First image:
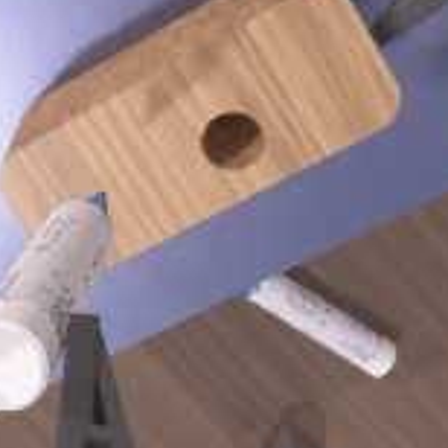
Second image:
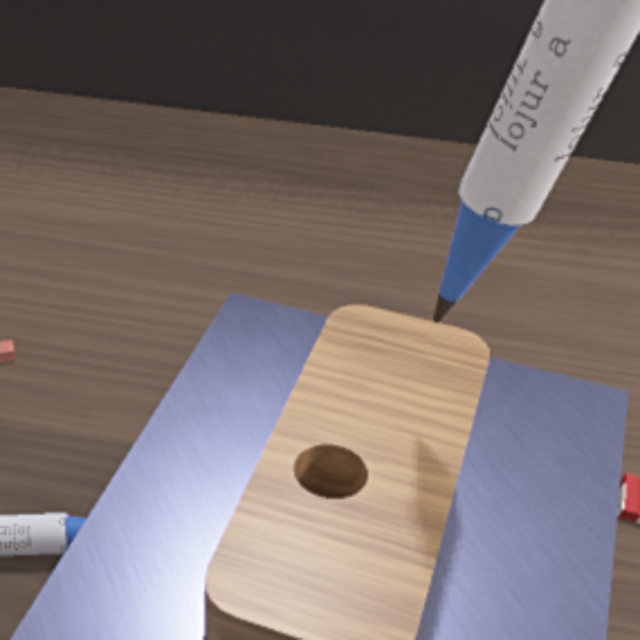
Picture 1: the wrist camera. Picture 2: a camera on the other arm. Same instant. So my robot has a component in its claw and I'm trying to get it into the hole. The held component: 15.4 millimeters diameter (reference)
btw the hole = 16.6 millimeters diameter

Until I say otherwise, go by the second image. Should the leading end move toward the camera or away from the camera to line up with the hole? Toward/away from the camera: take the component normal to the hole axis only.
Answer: Toward
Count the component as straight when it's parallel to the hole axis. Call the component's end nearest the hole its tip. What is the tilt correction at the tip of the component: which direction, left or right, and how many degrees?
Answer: Right, 10°
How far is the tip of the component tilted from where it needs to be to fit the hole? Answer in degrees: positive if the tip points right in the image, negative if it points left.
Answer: -10°
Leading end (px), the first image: [103, 194]
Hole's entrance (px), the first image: [232, 141]
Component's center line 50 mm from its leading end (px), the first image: [60, 265]
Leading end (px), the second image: [435, 321]
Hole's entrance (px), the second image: [330, 471]
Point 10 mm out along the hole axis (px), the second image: [336, 439]
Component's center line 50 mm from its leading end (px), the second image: [547, 102]
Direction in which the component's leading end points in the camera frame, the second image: [-0.18, 0.60, 0.78]
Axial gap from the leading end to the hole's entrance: 23 mm
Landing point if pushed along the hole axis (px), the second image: [414, 398]
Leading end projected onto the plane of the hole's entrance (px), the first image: [109, 158]
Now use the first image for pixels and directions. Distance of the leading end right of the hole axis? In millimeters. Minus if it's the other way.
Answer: -32
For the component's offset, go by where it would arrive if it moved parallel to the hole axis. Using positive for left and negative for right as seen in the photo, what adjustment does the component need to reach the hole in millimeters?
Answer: -32 mm
